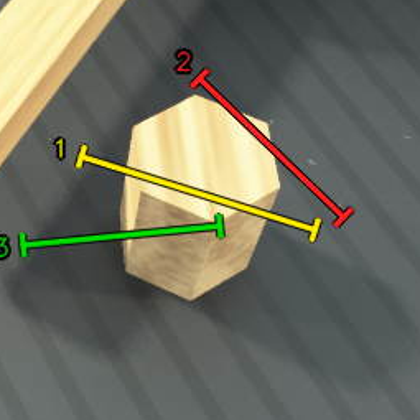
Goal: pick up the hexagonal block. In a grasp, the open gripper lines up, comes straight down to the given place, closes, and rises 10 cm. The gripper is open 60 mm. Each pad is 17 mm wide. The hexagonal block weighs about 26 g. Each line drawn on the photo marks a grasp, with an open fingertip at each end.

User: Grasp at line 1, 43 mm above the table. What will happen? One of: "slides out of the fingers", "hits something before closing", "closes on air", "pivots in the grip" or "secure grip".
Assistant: closes on air
